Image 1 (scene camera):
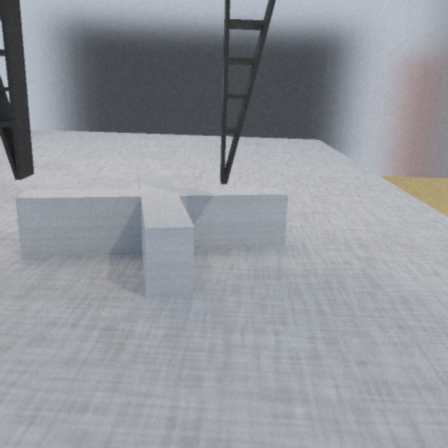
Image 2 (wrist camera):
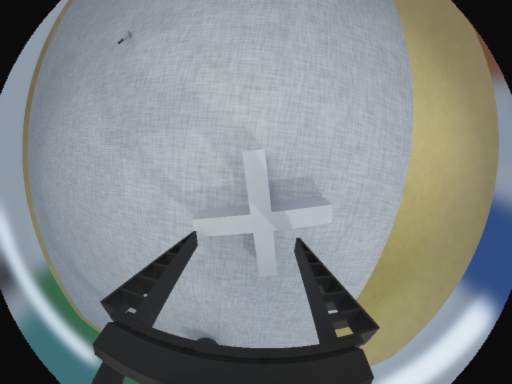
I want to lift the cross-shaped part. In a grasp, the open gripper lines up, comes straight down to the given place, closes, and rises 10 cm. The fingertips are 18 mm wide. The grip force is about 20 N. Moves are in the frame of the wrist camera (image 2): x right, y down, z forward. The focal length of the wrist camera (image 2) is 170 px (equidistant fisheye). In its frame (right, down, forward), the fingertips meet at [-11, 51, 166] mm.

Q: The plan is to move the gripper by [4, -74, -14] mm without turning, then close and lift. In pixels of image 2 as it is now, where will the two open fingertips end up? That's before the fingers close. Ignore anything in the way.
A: [195, 165] and [303, 169]

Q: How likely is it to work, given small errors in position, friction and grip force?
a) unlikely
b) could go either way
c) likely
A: a
